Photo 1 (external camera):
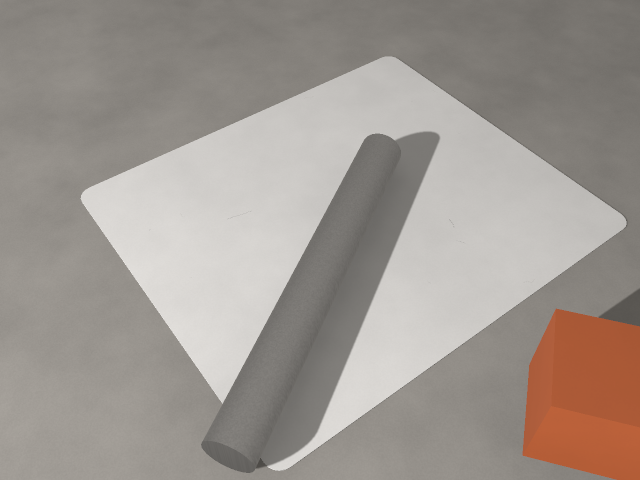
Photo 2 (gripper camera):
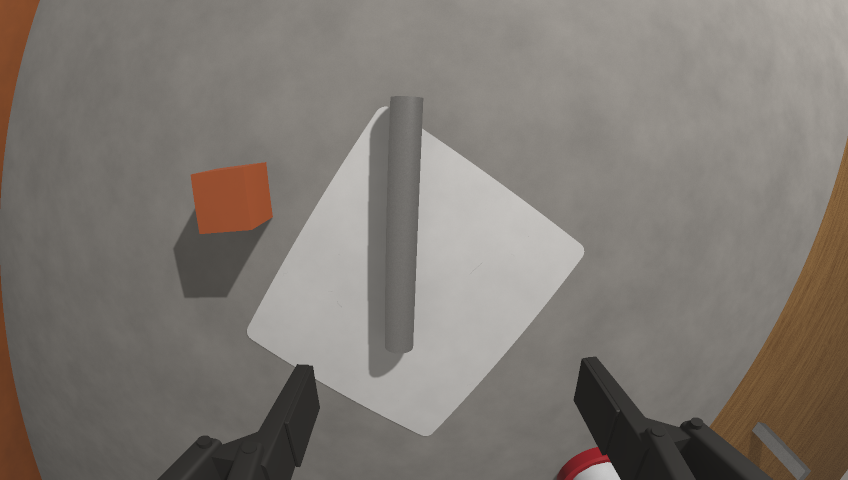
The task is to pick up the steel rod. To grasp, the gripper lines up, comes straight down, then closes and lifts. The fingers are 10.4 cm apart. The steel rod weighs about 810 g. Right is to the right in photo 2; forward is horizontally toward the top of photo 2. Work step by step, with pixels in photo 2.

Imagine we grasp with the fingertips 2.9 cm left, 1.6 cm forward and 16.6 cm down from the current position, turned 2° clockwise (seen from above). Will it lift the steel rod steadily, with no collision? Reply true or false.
Open fingertips: (329, 237) and (465, 239)
Their height above the table: 3.1 cm
Way in: clear.
Between the pads: nothing. They close 0.6 cm short of it.
Answer: false
